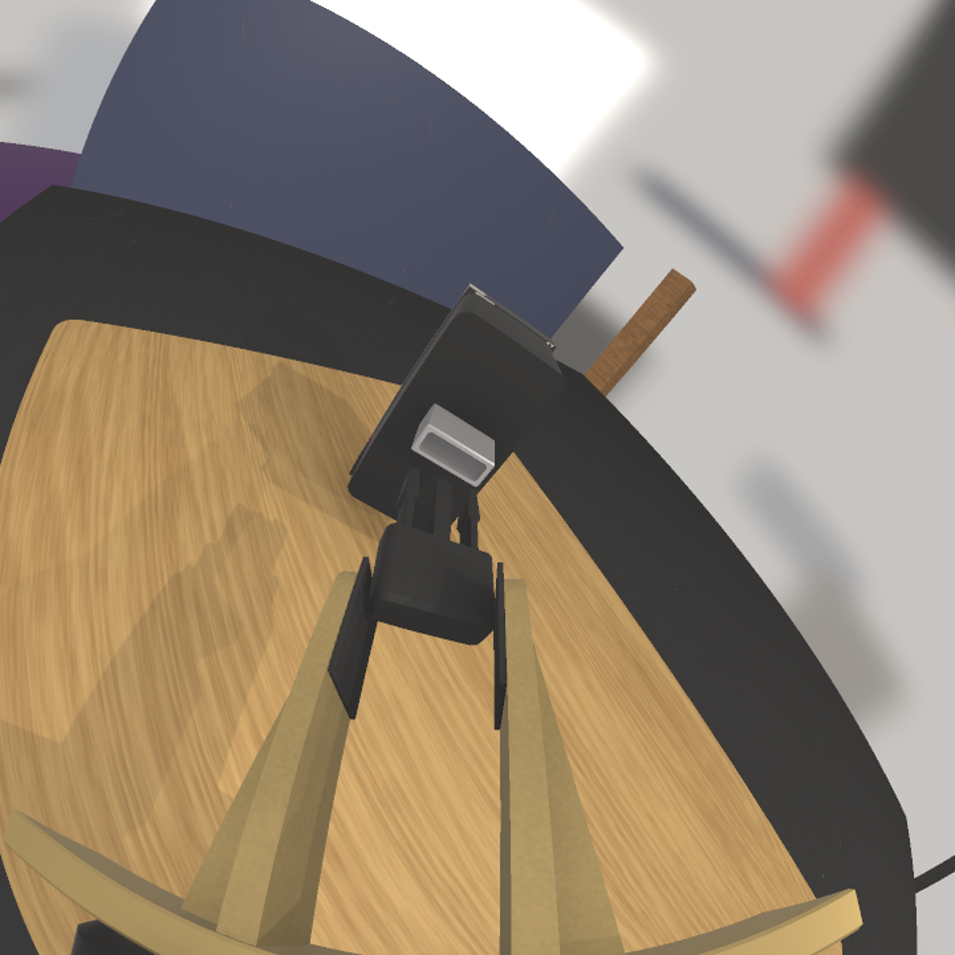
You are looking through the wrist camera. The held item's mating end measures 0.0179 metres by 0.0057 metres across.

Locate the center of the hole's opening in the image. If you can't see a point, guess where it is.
[453, 457]

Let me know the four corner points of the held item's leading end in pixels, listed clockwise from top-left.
[412, 466], [476, 491], [466, 507], [402, 484]

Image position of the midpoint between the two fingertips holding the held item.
[434, 590]

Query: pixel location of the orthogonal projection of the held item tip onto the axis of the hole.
[447, 494]

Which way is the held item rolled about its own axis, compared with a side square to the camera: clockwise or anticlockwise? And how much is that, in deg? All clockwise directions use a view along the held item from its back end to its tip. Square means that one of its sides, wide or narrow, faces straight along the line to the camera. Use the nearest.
21° clockwise

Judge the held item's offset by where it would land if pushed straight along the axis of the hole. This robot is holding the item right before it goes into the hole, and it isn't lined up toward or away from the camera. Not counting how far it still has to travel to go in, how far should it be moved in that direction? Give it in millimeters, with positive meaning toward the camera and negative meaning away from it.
-1.6 mm

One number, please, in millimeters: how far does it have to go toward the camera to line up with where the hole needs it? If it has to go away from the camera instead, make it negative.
-1.6 mm

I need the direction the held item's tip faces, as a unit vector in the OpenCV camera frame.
[-0.03, -0.60, 0.80]

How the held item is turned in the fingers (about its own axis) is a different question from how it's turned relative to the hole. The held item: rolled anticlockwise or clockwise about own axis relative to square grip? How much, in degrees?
26° clockwise

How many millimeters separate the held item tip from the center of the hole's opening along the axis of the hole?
17.6 mm

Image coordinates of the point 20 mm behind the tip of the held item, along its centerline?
[435, 552]

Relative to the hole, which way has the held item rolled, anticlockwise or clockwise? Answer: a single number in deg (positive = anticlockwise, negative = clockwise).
+8

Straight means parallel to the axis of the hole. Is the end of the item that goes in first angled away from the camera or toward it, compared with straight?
toward

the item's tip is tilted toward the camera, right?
yes

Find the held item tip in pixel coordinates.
[439, 488]

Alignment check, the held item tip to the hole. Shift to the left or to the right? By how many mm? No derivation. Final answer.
1.9 mm right

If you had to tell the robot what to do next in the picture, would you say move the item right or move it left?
I'd say move it right.

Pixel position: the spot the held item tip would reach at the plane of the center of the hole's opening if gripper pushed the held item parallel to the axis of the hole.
[446, 451]

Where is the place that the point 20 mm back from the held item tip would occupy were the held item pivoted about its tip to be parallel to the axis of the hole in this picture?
[429, 545]

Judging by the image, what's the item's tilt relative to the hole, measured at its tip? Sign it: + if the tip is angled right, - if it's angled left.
-4°

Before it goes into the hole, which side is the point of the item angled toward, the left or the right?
It's angled toward the left.
